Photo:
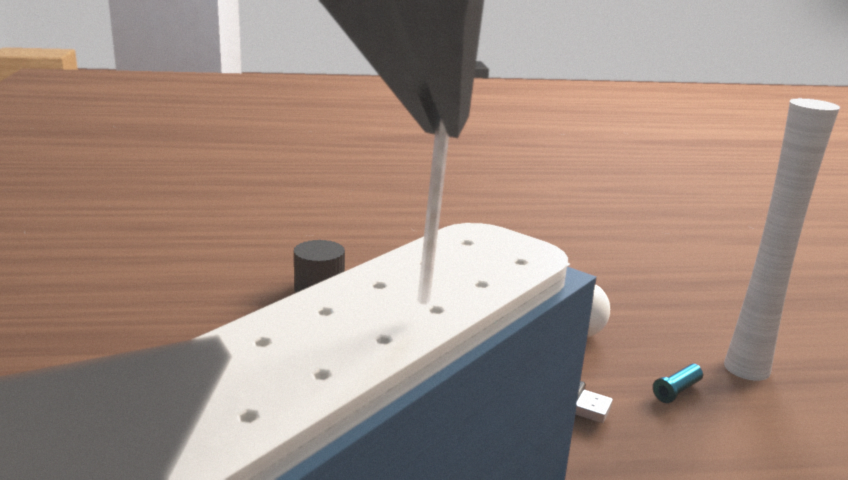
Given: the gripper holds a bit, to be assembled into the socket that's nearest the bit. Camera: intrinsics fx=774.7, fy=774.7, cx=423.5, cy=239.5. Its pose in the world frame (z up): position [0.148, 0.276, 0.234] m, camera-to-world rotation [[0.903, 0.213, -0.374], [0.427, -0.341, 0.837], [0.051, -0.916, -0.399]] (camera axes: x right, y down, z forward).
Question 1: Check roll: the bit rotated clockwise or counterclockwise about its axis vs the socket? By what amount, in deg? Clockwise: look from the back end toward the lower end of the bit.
Can't tell exactly from this view: somewhere between 17.0° clockwise and 19.0° counterclockwise. A closer look or another angle would help.
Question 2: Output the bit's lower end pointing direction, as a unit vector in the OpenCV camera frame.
[-0.10, 0.90, 0.43]
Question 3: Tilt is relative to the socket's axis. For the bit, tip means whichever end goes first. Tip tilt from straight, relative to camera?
2.0° away from the camera.
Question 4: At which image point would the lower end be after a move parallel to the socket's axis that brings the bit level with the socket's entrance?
[422, 319]
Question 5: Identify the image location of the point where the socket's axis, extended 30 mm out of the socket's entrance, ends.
[443, 200]
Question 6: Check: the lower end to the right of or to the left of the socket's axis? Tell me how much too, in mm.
left, 3.3 mm
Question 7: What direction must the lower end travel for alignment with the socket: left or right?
right
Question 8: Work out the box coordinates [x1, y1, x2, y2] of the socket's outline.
[428, 306, 443, 313]
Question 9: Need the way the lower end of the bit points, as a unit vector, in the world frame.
[-0.06, 0.01, -1.00]
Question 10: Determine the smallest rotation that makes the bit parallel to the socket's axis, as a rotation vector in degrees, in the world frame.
[-1, -3, 0]
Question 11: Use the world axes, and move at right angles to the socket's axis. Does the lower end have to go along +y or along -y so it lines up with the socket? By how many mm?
+y, 6.1 mm
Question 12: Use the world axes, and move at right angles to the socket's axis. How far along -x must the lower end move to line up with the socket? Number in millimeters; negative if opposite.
-1.0
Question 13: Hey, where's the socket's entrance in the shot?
[436, 309]
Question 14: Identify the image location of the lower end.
[423, 302]
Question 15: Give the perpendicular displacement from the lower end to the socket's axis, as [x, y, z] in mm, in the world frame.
[1.0, 6.1, 0.0]
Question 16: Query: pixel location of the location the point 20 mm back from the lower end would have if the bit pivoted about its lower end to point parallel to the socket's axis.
[427, 227]
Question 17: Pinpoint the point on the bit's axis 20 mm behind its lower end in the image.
[431, 229]
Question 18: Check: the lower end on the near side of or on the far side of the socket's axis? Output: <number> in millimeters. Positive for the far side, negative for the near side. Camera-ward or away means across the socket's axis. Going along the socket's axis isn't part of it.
-5.2
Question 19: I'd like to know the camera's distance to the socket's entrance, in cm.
20.0 cm
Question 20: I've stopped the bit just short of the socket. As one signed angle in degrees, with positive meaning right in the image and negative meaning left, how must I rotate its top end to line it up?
-2.7°
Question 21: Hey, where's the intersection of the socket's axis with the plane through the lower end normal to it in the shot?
[437, 293]
